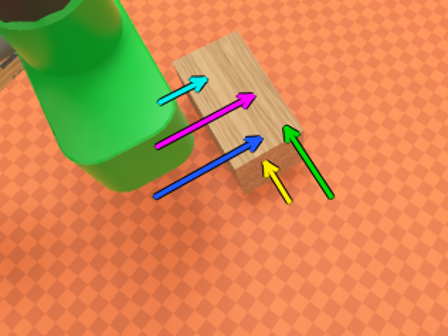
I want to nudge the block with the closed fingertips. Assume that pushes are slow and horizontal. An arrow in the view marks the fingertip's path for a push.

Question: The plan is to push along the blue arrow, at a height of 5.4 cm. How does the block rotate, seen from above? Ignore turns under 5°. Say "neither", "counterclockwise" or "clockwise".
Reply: counterclockwise

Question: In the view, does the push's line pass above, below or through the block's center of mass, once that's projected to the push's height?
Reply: Below it

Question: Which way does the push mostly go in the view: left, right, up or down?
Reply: right

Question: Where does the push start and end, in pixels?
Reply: From [155, 196] to [259, 139]
